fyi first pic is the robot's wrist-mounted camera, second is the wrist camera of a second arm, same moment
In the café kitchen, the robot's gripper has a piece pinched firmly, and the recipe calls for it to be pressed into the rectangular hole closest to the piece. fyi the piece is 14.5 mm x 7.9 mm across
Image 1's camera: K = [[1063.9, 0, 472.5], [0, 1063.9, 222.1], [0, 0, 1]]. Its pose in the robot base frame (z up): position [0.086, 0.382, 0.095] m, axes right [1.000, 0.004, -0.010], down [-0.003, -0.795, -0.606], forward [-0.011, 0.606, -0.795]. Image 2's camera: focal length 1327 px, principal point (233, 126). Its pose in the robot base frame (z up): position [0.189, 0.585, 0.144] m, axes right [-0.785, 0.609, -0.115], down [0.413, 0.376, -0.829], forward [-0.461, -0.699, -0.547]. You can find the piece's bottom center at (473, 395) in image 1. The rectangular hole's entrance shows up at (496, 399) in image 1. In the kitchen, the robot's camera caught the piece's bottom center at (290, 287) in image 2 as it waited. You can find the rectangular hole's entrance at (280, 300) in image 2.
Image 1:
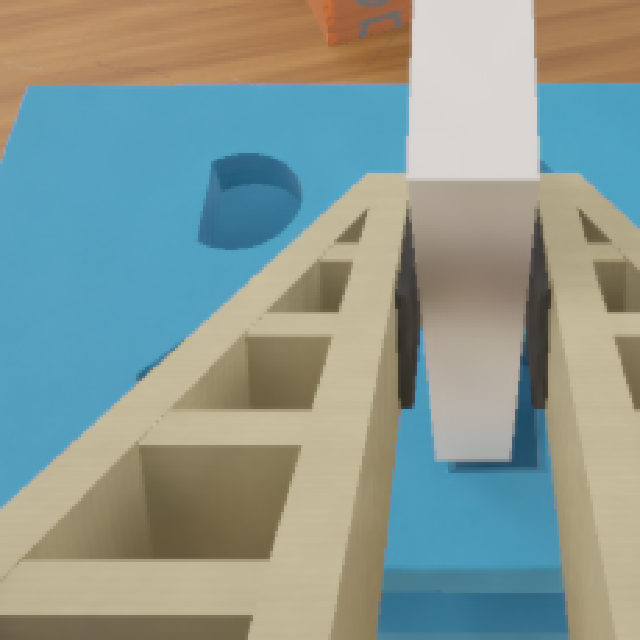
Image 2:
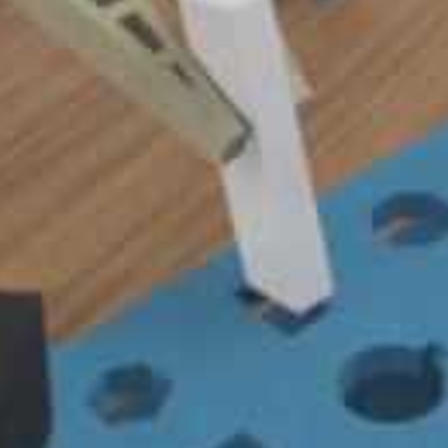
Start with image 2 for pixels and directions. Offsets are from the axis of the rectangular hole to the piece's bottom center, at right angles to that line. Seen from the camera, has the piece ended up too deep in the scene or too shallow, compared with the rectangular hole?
Too deep
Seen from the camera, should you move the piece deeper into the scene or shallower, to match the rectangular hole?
Shallower
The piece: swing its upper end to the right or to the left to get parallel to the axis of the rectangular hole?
right
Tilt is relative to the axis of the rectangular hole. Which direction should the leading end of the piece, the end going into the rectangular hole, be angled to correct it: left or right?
left
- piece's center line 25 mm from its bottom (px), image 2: (262, 167)
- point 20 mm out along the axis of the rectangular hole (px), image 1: (498, 301)
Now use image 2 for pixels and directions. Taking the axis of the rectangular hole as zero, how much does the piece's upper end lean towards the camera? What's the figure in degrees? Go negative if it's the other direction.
-6
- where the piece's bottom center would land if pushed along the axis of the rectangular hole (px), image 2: (291, 293)
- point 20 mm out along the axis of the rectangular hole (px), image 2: (268, 210)
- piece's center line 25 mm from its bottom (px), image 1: (473, 298)
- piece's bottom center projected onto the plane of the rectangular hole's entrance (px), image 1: (473, 400)
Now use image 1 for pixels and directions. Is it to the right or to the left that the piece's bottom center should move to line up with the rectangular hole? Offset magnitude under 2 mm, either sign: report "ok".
right
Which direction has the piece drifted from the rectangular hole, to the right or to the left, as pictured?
It has drifted to the left.
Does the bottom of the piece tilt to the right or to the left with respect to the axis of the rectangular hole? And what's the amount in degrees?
left, 1°
